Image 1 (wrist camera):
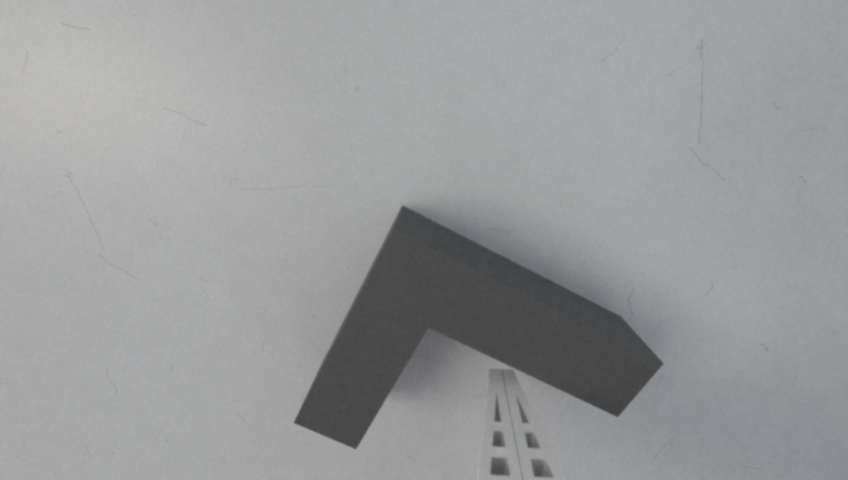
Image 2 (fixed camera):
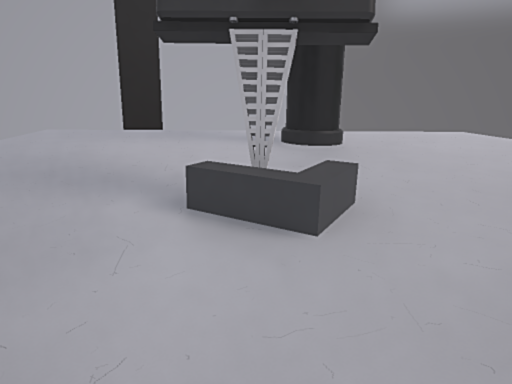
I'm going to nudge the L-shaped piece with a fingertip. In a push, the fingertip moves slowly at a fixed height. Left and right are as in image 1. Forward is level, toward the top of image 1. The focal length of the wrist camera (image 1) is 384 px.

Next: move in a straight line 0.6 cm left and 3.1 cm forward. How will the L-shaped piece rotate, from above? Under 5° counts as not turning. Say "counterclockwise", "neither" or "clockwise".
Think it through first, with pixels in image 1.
The push goes from [499, 379] to [485, 286].
In image 1, it goes mostly up.
The center of mass is at [451, 323]. Projected to the push's height, it's at [452, 333].
The push's line passes right of the center of mass.
Pushing up, right of the center of mass, turns it counterclockwise.
Answer: counterclockwise
